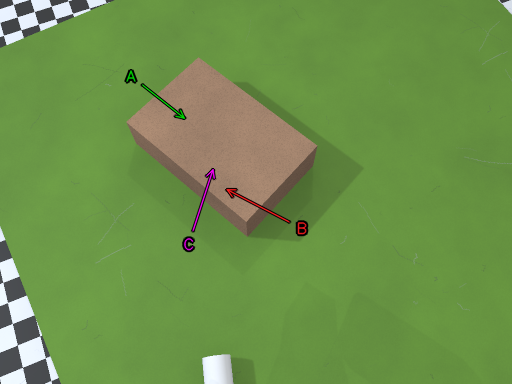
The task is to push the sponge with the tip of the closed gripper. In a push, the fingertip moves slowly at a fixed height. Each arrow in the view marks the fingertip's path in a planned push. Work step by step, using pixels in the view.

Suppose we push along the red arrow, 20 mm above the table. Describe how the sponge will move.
Center of mass: (222, 144)
Path: (289, 221) to (227, 189)
Looking along the push, its line passes 28 mm left of the center of mass.
Pushing on the left turns it clockwise.
Answer: It slides, and turns clockwise by about 15° (seen from above).
